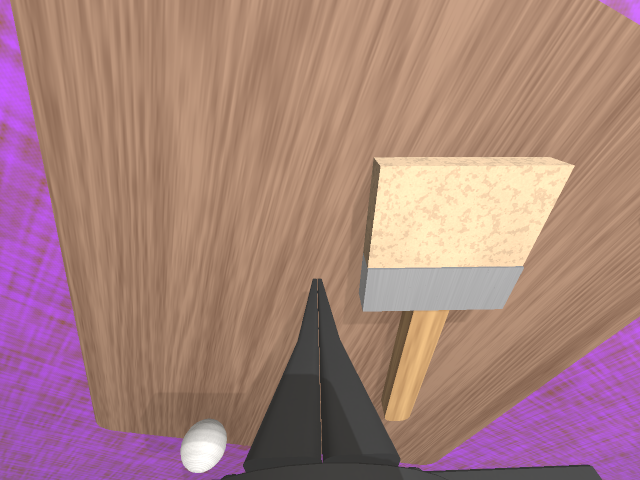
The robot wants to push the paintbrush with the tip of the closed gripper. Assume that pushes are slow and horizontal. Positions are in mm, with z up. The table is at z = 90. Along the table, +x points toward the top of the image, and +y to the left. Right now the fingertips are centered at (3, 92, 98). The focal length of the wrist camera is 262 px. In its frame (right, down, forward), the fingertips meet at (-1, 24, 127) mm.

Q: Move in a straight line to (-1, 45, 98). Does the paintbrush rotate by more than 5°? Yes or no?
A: No

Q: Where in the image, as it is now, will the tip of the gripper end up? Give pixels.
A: (412, 293)
